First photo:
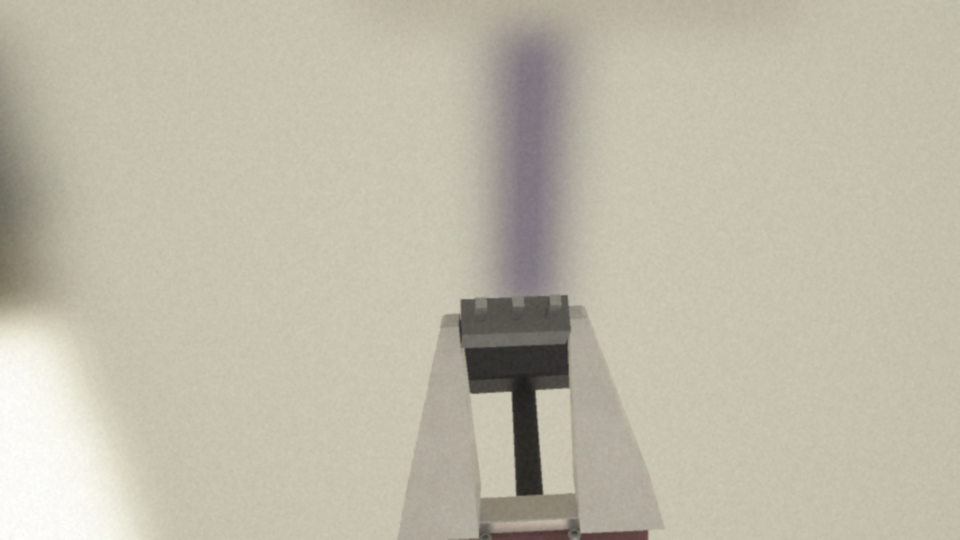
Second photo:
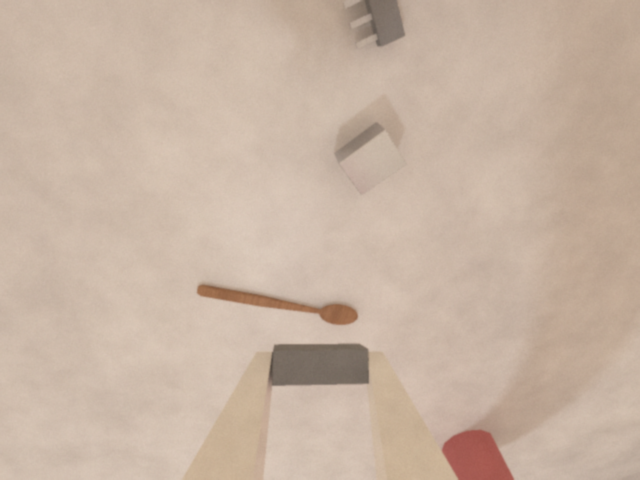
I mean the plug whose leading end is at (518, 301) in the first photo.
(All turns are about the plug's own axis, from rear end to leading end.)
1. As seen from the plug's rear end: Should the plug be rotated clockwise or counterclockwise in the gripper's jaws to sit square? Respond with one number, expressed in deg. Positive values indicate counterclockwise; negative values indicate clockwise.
0.3
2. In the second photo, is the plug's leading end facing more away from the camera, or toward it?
Away
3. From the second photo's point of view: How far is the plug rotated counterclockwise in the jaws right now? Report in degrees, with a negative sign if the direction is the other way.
-0.3
